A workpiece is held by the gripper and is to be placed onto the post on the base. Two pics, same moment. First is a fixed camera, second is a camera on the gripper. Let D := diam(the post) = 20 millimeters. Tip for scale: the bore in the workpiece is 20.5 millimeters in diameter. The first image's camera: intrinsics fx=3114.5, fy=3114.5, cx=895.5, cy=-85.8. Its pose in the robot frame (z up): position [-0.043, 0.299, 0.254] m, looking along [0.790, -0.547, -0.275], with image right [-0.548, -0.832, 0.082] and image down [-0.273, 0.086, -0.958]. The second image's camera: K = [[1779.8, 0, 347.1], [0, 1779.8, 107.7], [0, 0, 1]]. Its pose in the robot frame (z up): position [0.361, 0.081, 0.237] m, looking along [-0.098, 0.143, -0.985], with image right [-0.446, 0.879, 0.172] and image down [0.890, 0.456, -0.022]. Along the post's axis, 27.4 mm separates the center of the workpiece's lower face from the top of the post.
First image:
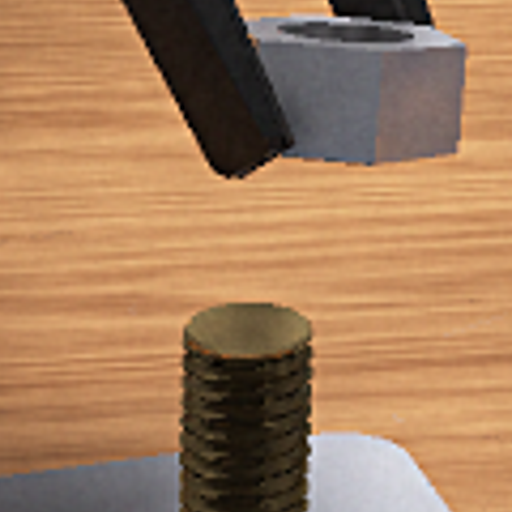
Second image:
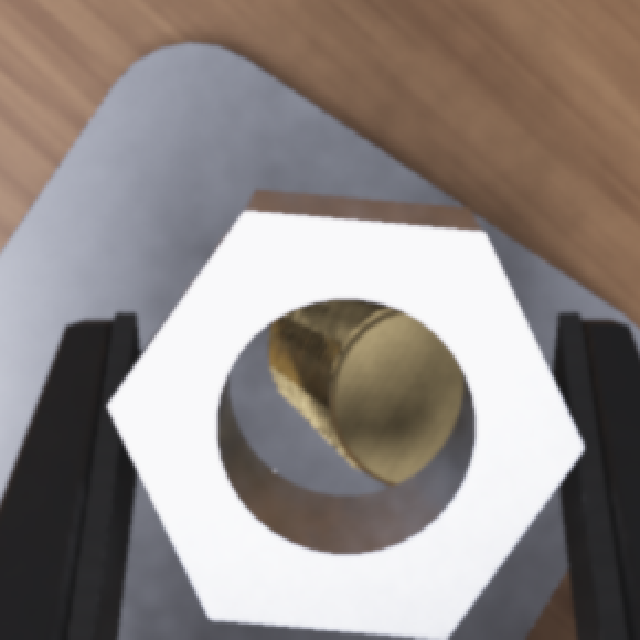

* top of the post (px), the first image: [248, 326]
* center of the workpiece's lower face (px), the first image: [337, 143]
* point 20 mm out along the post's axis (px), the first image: [251, 202]
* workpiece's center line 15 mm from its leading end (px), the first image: [345, 45]
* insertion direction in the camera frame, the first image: [-0.08, 0.96, 0.27]
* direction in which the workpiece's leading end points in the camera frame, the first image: [-0.09, 0.99, 0.09]
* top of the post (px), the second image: [421, 398]
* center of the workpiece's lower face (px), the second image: [346, 380]
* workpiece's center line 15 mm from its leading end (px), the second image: [346, 421]
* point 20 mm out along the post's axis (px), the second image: [467, 428]
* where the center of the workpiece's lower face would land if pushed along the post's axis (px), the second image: [300, 345]
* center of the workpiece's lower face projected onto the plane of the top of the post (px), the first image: [332, 310]

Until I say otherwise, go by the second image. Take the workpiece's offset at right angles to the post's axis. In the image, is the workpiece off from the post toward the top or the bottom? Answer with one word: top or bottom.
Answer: top

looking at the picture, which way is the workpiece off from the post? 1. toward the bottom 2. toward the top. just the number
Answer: 2

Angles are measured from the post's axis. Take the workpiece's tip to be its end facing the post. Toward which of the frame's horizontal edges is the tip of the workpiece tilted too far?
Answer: Toward the top edge

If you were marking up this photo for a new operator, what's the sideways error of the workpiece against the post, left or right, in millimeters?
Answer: Left, 12.7 mm

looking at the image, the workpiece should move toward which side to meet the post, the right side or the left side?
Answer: the right side

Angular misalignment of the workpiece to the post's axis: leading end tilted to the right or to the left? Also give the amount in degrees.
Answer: right, 10 degrees

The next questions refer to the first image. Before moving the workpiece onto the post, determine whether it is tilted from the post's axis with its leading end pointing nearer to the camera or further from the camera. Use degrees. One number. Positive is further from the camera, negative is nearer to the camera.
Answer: -11

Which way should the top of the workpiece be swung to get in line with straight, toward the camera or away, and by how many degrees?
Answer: Toward the camera, 11°

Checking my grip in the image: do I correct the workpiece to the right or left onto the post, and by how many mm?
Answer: Left, 12.5 mm

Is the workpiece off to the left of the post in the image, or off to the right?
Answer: It's off to the right.
